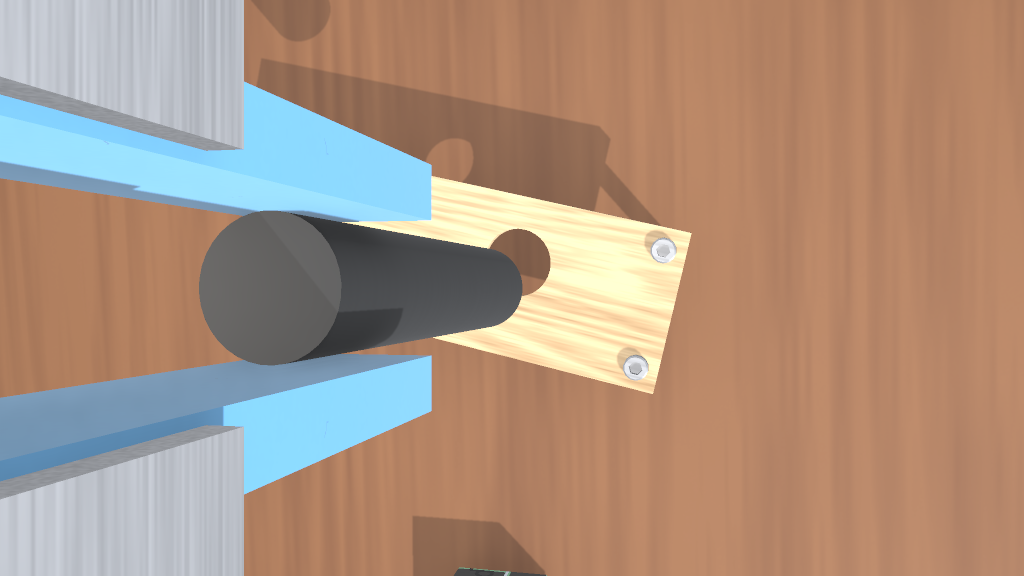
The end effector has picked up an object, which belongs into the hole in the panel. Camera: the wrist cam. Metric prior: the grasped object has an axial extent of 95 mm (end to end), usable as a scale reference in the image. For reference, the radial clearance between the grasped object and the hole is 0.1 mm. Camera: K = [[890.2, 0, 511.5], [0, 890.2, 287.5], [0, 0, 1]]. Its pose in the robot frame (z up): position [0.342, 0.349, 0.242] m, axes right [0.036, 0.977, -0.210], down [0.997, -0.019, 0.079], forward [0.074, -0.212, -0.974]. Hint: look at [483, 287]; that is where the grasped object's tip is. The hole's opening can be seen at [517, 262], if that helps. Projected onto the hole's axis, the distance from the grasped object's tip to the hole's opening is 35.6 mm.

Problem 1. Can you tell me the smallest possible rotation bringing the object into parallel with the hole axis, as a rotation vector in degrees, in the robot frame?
[0, 5, 0]

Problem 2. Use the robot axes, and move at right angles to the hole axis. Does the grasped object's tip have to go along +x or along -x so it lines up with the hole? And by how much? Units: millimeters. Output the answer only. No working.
-x, 3.5 mm

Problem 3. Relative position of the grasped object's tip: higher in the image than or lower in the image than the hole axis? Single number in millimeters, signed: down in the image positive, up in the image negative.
3.5

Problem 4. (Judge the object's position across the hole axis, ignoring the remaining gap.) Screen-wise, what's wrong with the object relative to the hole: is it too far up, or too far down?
It's too far down on the screen.

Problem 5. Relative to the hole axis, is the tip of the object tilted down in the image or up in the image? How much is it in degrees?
Down, 5 degrees

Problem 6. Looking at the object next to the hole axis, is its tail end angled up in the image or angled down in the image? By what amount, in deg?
Up, 5 degrees

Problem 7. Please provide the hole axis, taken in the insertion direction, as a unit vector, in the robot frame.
[0.00, 0.00, -1.00]

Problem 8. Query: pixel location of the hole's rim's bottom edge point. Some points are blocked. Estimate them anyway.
[517, 296]

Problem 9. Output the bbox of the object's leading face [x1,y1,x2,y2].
[446, 248, 522, 327]

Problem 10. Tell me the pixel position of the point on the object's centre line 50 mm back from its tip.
[405, 287]

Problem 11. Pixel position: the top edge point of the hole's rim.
[517, 228]

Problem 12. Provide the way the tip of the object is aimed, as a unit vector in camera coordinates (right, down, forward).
[0.22, 0.00, 0.98]

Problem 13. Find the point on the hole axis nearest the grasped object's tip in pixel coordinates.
[482, 271]

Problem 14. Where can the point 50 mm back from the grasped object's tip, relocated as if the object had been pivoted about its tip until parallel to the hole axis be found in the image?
[407, 313]

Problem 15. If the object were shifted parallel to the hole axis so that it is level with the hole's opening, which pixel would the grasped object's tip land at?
[518, 276]
